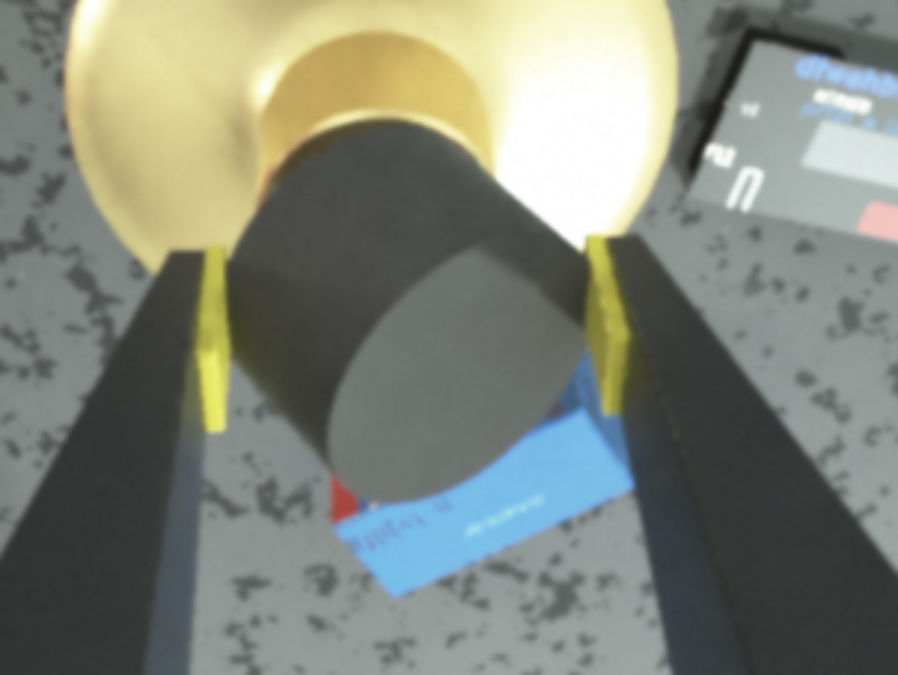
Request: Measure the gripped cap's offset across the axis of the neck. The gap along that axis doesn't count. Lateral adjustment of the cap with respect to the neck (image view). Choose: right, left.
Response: Right
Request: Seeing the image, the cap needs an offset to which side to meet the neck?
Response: The right
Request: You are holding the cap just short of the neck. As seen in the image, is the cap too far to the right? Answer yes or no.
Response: No
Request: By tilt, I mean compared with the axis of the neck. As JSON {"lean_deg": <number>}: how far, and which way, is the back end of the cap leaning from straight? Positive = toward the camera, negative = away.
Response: {"lean_deg": -8}
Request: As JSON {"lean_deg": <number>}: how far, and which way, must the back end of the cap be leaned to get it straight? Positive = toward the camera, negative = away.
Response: {"lean_deg": 8}
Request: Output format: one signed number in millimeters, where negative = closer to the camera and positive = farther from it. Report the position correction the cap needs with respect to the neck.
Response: 1.2
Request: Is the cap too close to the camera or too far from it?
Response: Too close
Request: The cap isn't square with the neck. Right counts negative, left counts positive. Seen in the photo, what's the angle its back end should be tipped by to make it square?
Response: 32°
